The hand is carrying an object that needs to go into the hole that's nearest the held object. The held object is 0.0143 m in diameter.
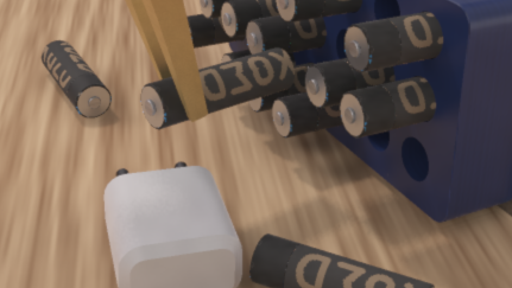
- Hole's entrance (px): (347, 49)
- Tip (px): (281, 68)
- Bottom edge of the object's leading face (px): (287, 88)
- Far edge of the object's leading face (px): (269, 70)
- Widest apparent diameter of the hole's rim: 42 px
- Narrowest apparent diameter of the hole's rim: 21 px
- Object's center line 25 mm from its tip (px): (220, 86)
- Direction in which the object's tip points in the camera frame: [0.76, -0.21, 0.61]
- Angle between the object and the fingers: 74°
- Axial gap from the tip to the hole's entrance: 28.7 mm
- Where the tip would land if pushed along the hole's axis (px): (354, 54)
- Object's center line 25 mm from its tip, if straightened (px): (213, 81)
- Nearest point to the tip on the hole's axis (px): (275, 63)
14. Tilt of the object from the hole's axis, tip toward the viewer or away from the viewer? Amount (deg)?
10° away
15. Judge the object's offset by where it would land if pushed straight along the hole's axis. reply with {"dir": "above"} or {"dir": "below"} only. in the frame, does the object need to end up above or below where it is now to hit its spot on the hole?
{"dir": "above"}
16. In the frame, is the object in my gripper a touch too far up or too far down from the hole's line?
down
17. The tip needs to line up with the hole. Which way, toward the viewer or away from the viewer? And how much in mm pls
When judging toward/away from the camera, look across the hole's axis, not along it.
4.0 mm away
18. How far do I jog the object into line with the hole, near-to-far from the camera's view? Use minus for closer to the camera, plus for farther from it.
+4.0 mm
